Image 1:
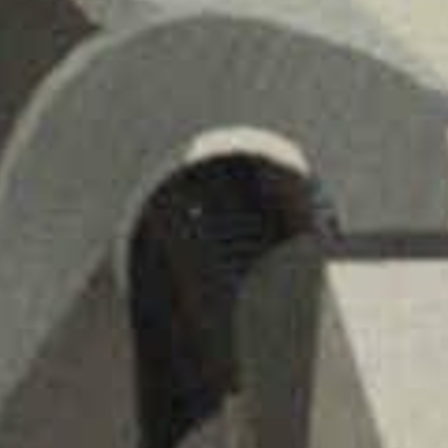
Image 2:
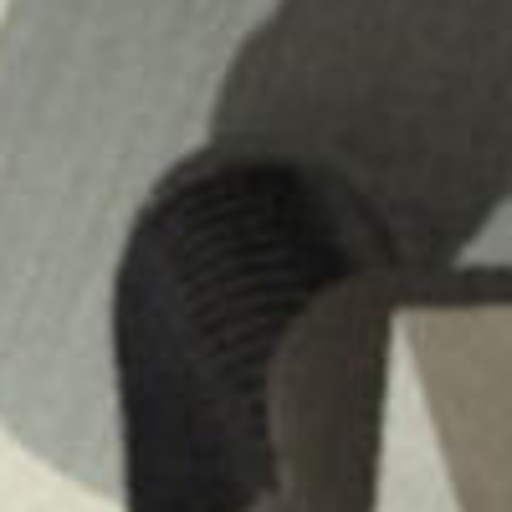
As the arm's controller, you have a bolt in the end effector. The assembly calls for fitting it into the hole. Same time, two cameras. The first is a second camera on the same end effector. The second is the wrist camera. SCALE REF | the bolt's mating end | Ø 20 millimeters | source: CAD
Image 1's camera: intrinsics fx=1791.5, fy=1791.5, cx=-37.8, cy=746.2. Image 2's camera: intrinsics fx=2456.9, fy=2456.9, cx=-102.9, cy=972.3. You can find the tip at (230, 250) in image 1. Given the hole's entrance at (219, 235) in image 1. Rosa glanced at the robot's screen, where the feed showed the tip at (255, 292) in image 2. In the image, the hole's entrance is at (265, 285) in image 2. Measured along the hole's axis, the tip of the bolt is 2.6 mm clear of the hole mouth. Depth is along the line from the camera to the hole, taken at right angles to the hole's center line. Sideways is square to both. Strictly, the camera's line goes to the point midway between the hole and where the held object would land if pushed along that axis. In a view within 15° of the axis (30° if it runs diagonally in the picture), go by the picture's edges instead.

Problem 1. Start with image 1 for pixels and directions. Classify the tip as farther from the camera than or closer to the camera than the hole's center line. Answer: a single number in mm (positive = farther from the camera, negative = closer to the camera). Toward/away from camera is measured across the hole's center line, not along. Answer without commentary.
0.3

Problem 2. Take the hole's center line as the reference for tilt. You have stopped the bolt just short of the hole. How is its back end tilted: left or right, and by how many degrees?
Left, 9°

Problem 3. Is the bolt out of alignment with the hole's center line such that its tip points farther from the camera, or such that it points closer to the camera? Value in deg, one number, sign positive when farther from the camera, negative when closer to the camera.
13

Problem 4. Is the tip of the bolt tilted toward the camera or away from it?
away
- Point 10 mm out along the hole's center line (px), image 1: (256, 284)
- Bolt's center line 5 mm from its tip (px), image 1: (234, 271)
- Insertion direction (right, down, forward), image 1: [-0.23, -0.65, 0.73]
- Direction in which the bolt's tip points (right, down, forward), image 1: [0.04, -0.60, 0.80]
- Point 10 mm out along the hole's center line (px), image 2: (237, 329)
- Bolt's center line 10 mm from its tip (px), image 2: (267, 351)
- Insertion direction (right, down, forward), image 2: [0.30, -0.51, 0.80]
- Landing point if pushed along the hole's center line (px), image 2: (263, 281)
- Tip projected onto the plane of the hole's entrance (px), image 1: (220, 238)
